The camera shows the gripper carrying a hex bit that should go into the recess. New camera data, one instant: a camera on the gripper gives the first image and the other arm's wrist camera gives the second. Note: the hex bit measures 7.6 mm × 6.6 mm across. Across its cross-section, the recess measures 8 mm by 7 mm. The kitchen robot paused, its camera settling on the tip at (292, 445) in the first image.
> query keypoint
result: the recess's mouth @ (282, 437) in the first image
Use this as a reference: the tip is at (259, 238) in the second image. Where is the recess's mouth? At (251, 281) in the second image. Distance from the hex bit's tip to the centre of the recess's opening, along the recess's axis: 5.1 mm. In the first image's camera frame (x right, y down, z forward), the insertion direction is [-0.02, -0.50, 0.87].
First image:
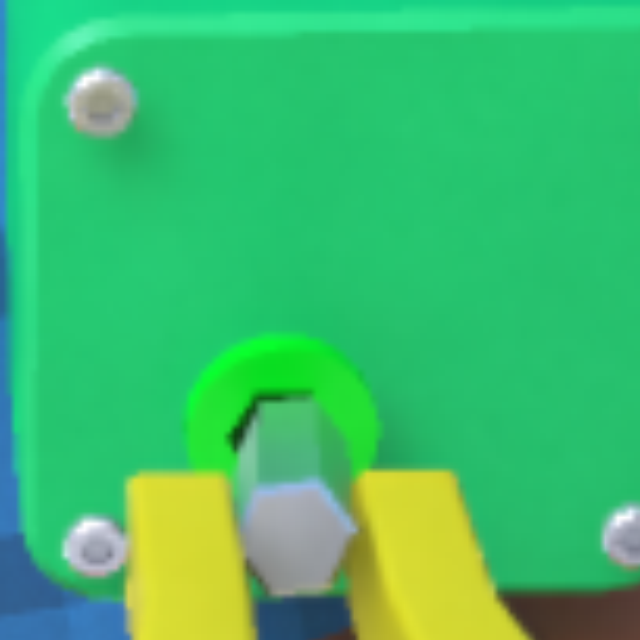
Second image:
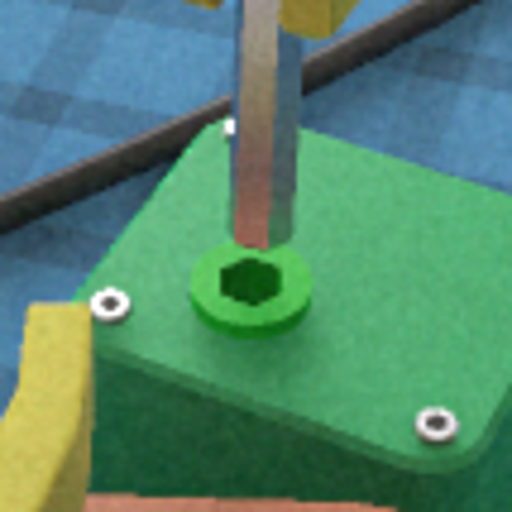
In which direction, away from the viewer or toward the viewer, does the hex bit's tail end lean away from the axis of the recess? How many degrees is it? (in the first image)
toward, 18°

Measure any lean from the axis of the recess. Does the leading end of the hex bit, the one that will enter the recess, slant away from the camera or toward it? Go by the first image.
away

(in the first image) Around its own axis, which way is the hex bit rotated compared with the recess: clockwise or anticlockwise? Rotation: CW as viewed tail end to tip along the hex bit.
anticlockwise

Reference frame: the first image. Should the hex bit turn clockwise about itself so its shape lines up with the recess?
yes

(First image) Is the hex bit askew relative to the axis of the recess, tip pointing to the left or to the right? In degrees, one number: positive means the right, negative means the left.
2

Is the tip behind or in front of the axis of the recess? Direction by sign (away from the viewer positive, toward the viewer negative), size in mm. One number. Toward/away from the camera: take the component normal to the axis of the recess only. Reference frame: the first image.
-2

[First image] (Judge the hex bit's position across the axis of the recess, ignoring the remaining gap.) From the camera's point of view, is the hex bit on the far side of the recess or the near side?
The near side
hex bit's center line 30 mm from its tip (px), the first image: (294, 519)
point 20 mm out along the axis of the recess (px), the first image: (315, 568)
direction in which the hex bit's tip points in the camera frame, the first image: [0.10, -0.22, 0.97]
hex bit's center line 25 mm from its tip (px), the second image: (269, 20)
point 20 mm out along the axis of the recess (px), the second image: (254, 144)
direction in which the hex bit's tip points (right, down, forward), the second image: [-0.01, 0.86, 0.51]
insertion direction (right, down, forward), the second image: [0.02, 0.66, 0.75]
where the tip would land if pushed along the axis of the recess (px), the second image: (258, 271)
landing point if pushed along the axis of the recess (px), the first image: (284, 414)
